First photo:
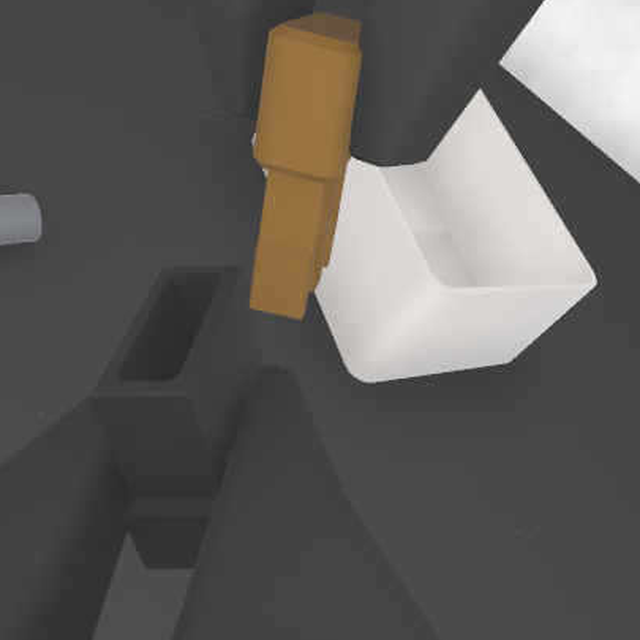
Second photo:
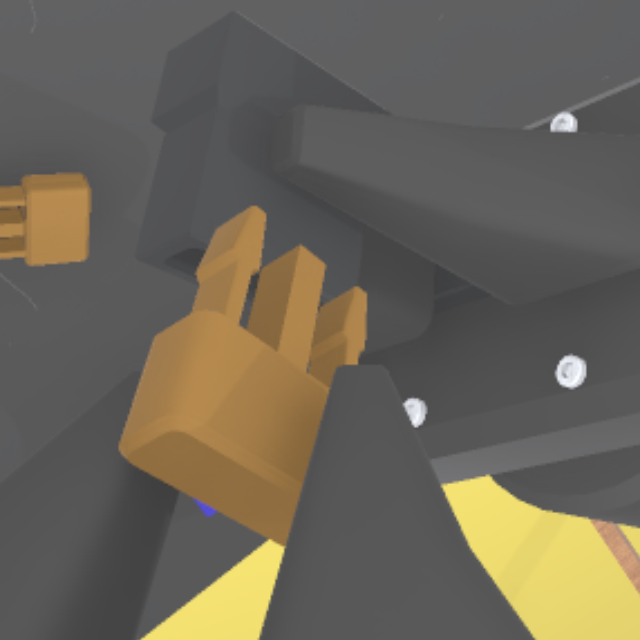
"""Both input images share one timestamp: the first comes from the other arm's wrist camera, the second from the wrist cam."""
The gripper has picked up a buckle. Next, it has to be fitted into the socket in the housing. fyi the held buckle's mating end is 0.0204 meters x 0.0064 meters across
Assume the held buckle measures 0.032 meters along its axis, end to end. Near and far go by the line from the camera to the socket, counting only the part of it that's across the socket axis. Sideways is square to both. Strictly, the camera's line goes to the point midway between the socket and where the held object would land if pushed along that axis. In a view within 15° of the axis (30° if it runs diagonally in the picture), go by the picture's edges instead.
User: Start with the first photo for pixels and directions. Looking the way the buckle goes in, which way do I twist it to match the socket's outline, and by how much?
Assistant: Counterclockwise, 2°

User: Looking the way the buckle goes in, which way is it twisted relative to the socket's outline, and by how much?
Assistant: Clockwise, 2°

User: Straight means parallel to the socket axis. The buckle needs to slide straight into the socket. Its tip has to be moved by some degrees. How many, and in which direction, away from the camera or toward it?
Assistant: 6 degrees, away from the camera.

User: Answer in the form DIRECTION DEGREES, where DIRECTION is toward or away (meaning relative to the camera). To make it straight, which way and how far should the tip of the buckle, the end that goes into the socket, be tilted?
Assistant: away 6

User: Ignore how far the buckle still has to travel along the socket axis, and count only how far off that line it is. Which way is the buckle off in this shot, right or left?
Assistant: It's off to the right.

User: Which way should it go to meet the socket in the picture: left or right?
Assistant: Left

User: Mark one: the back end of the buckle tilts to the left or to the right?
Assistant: right

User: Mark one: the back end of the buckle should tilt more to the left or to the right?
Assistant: left

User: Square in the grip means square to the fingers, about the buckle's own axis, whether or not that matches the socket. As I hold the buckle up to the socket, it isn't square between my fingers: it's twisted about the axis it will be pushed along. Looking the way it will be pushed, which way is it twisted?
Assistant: Counterclockwise

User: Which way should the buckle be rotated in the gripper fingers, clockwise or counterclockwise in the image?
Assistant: Clockwise

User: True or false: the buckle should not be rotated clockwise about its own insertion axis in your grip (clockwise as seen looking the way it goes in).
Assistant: False
